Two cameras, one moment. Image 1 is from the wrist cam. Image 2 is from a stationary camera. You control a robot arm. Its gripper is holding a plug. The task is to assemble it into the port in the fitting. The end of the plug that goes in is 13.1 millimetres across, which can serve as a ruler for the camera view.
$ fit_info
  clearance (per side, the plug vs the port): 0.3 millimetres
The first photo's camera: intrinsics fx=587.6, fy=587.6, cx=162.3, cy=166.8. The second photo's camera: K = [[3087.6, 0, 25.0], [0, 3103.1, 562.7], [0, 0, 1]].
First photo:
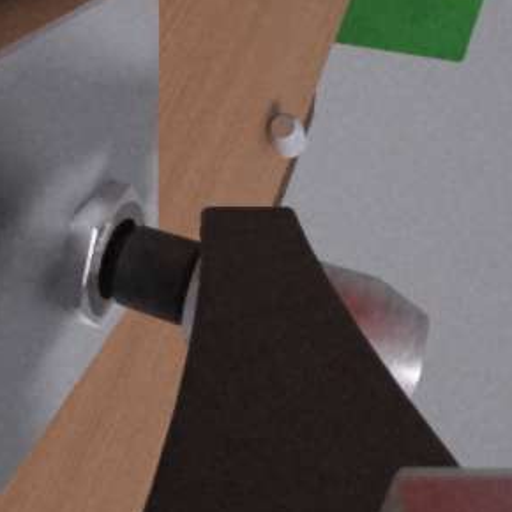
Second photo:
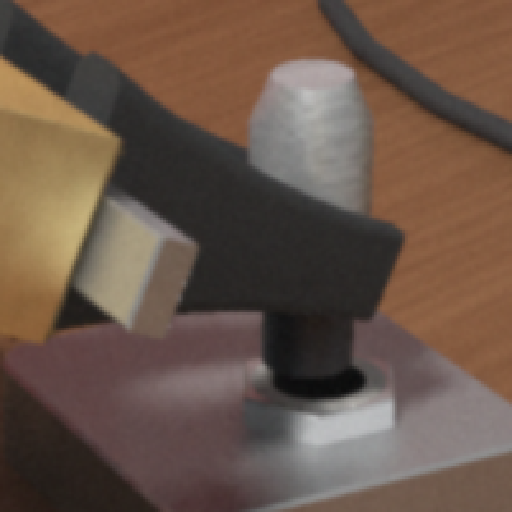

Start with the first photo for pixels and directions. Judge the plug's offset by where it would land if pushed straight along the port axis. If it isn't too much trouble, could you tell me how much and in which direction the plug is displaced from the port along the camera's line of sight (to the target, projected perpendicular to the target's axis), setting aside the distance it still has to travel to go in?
2 mm toward the camera
